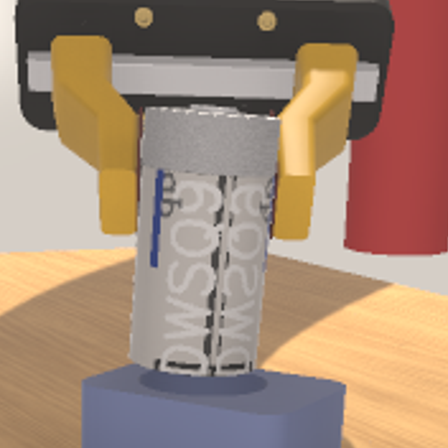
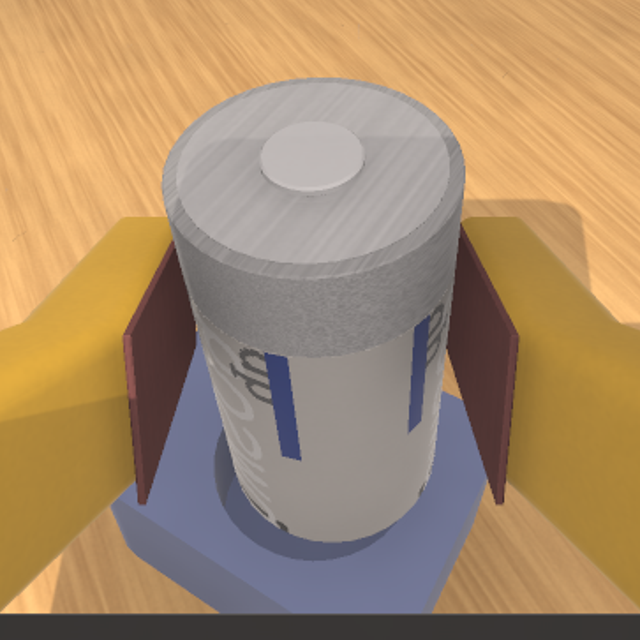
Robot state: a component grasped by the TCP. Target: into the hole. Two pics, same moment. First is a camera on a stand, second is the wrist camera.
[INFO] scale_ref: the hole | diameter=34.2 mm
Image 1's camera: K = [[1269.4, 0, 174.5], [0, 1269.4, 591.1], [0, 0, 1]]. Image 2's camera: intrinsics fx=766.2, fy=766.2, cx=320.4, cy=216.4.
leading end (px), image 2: [333, 442]
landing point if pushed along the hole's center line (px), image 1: [191, 380]

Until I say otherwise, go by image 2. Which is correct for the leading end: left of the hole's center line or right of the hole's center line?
right

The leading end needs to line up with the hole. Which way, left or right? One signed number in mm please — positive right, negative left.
-3.0
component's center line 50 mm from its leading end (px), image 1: [209, 160]
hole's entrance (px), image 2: [315, 457]

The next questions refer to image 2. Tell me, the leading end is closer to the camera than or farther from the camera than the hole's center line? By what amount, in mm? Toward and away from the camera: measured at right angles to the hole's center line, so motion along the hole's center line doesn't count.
farther, 0.2 mm

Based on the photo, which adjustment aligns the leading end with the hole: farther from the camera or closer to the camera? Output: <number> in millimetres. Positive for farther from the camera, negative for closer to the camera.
-0.2
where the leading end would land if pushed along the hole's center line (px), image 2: [333, 457]

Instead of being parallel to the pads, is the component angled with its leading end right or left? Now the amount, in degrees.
right, 2.8°
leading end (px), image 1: [192, 362]
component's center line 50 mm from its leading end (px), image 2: [317, 232]
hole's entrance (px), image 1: [203, 381]
